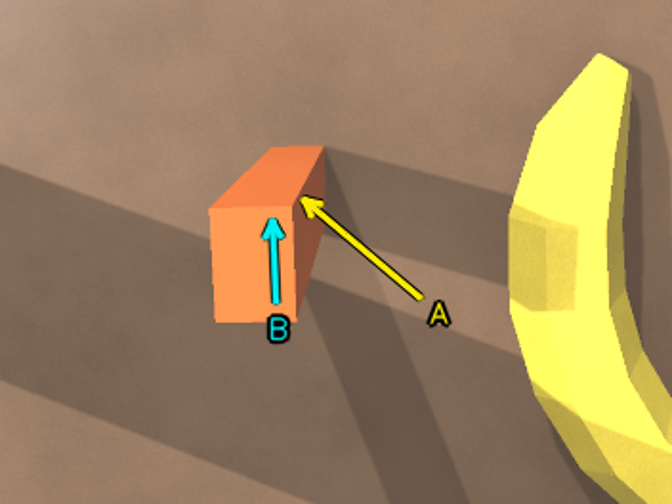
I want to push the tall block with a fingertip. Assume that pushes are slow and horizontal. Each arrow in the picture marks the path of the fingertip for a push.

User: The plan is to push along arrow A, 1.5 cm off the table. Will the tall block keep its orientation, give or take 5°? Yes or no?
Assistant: No
